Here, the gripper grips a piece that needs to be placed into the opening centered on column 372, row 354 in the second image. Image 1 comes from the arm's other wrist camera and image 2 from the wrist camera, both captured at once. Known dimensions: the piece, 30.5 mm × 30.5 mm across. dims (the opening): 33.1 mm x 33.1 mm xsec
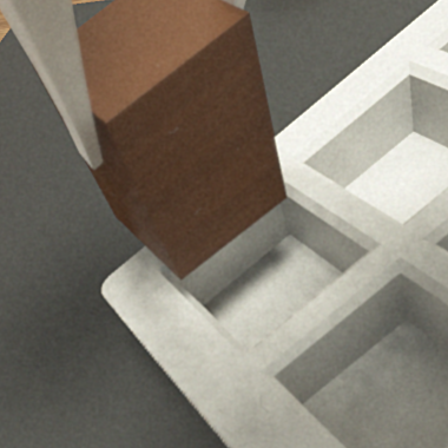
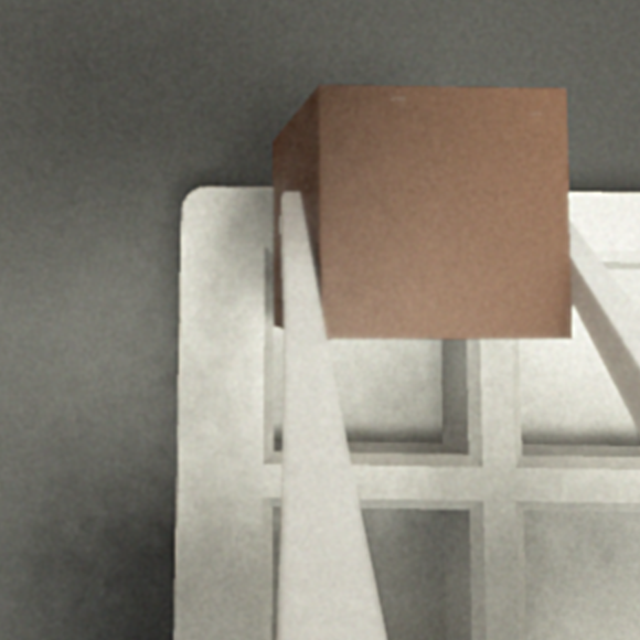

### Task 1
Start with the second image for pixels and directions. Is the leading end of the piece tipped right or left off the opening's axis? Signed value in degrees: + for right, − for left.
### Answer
-3
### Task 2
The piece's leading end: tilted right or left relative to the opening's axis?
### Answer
Left
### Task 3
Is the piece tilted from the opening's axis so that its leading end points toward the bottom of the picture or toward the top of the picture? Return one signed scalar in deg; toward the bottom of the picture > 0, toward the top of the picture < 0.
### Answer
-3
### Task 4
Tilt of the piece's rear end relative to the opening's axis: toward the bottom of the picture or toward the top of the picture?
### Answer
Down
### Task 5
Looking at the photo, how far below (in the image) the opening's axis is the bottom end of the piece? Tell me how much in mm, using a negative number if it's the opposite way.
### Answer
-20
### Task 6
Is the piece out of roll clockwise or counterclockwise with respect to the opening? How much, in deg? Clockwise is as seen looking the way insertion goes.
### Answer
Counterclockwise, 1 deg
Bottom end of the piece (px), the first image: (196, 208)
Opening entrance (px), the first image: (259, 258)
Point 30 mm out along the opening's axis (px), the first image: (217, 155)
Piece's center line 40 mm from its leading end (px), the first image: (136, 50)
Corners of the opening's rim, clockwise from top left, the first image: (166, 269), (272, 181), (368, 245), (245, 346)
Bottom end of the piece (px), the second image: (364, 233)
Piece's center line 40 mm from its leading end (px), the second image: (440, 213)
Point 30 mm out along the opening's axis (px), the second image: (411, 359)
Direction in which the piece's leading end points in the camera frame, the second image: [-0.06, 0.07, 1.00]
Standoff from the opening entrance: 6 mm
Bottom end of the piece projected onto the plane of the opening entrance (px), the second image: (358, 237)
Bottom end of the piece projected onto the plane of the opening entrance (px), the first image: (204, 224)
